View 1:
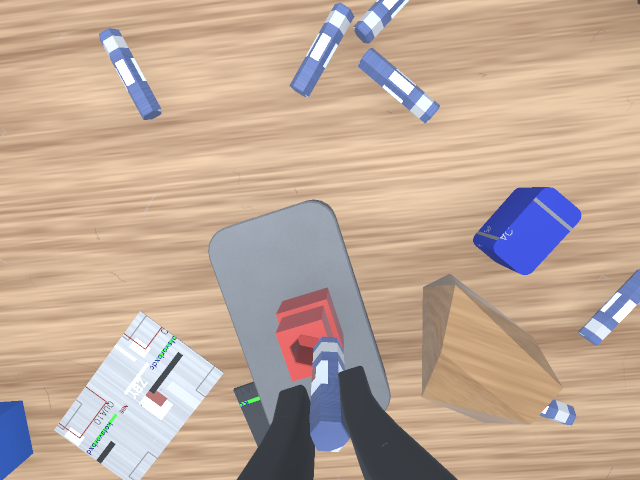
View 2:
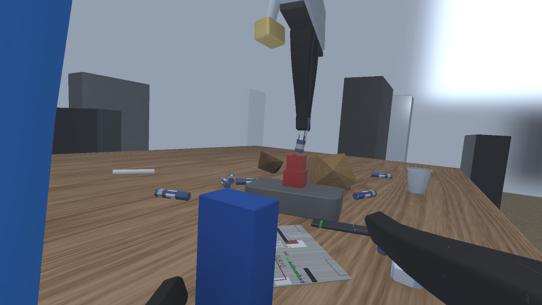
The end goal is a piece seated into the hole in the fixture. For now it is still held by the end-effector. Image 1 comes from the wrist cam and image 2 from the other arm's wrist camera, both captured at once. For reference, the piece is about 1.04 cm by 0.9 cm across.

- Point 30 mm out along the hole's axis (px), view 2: (299, 128)
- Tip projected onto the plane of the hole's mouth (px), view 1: (328, 344)
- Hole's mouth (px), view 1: (306, 350)
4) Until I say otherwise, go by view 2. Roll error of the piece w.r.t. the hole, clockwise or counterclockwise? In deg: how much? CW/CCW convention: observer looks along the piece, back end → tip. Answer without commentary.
Counterclockwise, 8 degrees
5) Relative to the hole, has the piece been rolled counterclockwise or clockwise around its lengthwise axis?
Counterclockwise
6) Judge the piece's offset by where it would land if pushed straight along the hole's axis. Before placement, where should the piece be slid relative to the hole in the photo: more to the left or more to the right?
It should be slid more to the left.
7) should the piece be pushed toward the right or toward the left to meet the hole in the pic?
toward the left
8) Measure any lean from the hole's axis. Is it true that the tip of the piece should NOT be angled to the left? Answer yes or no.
yes
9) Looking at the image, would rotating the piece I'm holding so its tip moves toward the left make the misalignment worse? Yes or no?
Yes
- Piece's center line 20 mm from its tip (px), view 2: (302, 135)
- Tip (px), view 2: (298, 151)
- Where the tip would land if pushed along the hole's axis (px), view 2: (298, 154)
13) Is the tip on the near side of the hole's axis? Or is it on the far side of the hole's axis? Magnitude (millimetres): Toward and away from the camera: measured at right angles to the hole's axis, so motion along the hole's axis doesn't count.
Far side, 8 mm
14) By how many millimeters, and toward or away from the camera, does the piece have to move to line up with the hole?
8 mm toward the camera.
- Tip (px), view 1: (328, 348)
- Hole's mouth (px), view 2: (297, 155)
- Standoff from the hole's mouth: 3 mm
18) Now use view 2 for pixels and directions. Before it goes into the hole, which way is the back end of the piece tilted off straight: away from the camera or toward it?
The back end is tilted 3° toward the camera.
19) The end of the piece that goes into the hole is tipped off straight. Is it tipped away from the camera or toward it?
away
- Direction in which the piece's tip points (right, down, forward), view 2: [-0.20, 0.97, 0.17]
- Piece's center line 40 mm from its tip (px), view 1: (329, 434)
